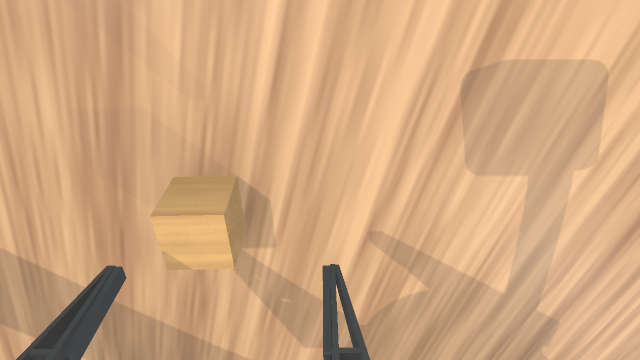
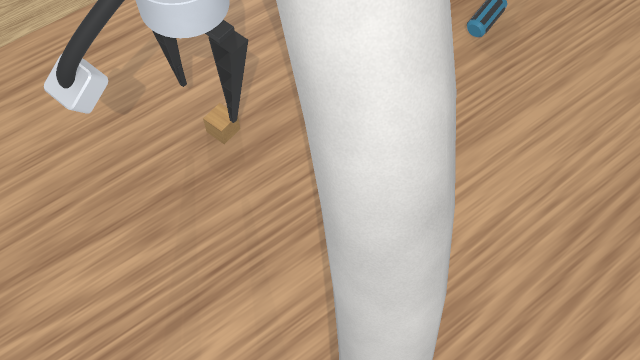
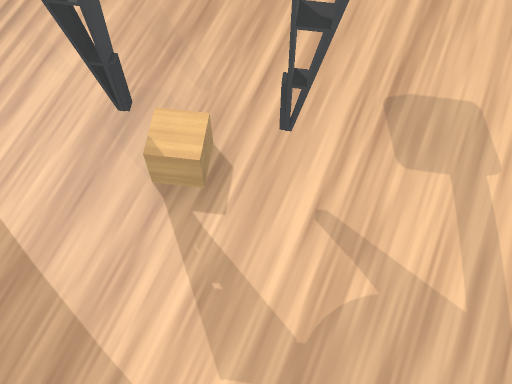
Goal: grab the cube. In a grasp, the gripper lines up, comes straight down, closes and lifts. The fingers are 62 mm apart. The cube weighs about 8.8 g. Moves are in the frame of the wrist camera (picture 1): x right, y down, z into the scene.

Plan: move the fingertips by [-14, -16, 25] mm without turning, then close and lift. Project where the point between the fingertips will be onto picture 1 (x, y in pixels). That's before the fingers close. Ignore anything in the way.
[204, 214]

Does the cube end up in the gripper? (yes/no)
yes

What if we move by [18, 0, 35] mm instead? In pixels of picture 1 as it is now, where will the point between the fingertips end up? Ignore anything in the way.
[289, 250]

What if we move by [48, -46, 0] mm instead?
[375, 122]
